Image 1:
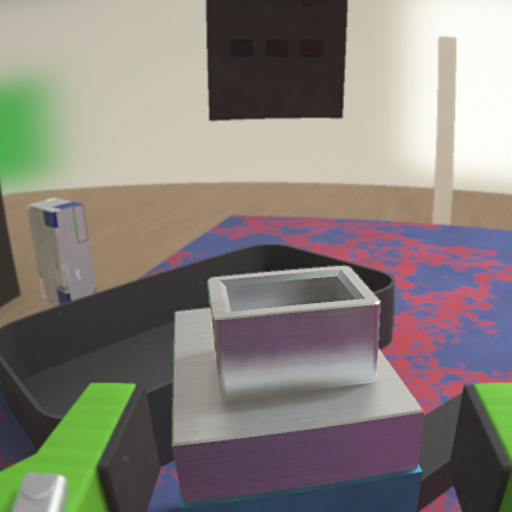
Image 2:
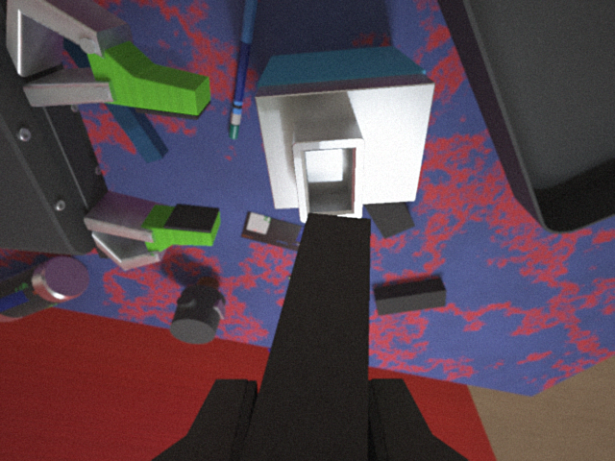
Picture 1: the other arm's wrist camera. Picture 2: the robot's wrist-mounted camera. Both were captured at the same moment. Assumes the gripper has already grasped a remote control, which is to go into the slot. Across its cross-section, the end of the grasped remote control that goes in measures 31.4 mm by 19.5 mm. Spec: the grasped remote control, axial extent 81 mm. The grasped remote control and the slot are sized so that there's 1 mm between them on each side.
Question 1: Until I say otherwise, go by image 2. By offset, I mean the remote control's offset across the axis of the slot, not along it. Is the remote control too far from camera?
No
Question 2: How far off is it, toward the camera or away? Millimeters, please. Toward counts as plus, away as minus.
+2.5 mm
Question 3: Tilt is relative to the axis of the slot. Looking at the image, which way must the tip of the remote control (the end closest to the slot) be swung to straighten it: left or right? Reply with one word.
left
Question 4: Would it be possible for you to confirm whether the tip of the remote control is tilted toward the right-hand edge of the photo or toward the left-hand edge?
It is tilted toward the right-hand edge.
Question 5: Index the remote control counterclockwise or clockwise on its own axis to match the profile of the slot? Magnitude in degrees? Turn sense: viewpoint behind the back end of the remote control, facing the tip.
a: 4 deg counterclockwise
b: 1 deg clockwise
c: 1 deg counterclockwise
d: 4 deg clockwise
a
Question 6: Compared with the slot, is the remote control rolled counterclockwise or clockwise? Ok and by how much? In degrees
4 deg clockwise
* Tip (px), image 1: x=273, y=111
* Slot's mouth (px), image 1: x=288, y=288
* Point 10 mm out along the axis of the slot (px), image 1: x=287, y=253
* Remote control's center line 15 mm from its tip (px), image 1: x=273, y=52
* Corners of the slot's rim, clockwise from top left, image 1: x=225, y=281, x=337, y=271, x=358, y=297, x=231, y=309
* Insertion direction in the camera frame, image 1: [0.02, 0.89, 0.45]
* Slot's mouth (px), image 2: x=329, y=184
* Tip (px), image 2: x=336, y=251
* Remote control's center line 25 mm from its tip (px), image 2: x=328, y=312
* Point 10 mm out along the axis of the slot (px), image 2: x=330, y=196
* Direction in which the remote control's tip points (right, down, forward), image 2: [0.16, -0.65, 0.75]
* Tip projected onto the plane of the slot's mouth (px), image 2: x=329, y=180
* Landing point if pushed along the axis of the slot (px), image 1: x=279, y=289
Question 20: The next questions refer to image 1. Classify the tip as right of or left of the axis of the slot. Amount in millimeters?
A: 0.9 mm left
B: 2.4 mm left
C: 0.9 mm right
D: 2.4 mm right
B
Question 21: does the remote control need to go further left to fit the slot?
no
